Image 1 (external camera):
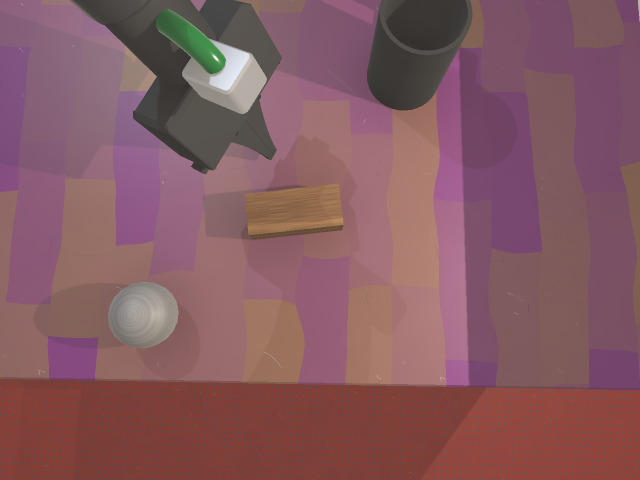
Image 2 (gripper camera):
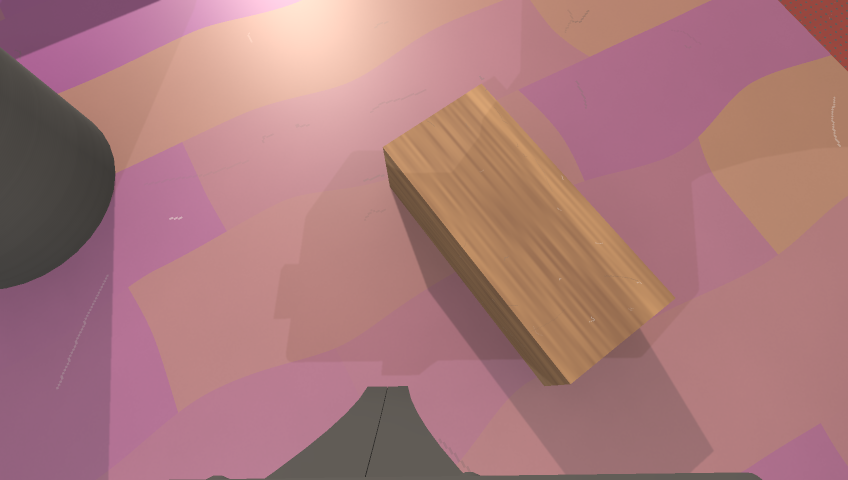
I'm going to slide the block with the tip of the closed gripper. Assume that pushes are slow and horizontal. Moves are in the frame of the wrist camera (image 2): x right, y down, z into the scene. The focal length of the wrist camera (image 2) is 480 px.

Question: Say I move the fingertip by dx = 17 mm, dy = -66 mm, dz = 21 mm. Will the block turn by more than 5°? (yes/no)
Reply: yes

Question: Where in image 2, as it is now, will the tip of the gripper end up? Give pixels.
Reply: (443, 177)

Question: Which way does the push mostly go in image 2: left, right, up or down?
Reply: up

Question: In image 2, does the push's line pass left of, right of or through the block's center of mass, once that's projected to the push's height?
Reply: Left of it

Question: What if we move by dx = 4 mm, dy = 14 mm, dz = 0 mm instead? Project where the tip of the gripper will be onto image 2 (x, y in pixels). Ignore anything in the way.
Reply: (402, 438)

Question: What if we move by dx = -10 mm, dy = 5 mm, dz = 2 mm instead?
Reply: (353, 406)

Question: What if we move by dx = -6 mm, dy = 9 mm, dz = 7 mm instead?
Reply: (369, 415)

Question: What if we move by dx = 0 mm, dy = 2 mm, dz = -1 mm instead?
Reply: (387, 398)
